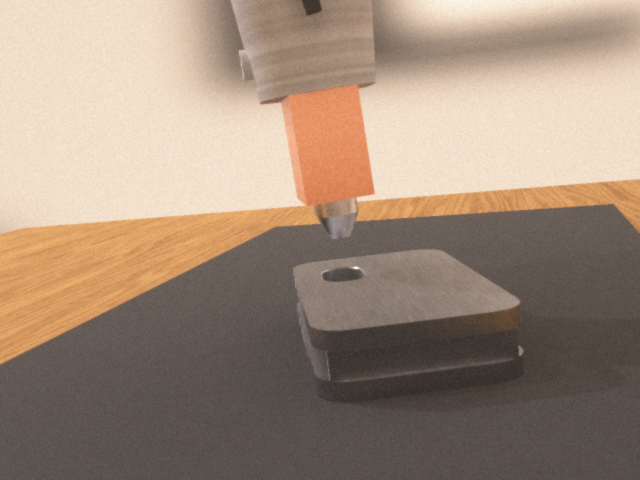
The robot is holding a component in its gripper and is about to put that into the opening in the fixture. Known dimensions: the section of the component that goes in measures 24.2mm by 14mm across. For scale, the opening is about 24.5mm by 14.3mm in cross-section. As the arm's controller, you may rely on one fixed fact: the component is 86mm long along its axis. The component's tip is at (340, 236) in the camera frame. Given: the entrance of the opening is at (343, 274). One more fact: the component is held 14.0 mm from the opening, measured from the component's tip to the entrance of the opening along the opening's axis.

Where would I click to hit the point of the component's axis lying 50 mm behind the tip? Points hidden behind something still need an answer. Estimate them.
(316, 92)
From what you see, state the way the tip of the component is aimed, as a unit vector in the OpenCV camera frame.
[0.16, 0.98, 0.14]
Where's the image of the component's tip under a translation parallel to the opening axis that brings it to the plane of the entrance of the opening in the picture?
(344, 275)
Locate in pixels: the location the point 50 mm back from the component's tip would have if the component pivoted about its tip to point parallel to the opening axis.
(325, 90)
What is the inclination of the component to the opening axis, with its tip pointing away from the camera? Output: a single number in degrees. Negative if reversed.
0
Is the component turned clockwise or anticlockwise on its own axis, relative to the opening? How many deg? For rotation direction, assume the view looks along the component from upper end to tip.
Anticlockwise, 2°
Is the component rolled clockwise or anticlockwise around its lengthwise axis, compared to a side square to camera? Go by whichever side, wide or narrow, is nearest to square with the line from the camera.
Anticlockwise
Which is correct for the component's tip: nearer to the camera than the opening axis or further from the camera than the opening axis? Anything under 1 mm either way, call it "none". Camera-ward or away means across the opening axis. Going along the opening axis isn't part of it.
Nearer
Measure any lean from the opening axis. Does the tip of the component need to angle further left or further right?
Further left
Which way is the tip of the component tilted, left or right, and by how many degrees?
Right, 4 degrees
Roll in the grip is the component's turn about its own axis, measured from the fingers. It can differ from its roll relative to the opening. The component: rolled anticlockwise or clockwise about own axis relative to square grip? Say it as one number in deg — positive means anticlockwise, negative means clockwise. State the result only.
0
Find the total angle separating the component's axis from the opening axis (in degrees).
4°
